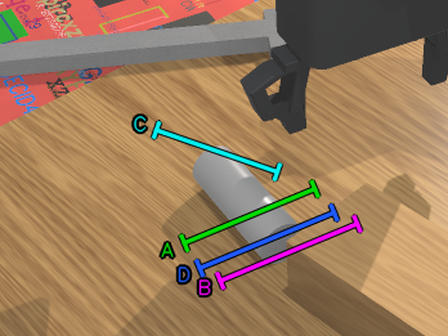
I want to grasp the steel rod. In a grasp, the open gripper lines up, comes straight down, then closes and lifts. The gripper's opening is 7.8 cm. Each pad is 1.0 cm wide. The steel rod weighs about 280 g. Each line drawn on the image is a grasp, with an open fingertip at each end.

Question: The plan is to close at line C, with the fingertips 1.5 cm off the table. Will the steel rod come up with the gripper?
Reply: No
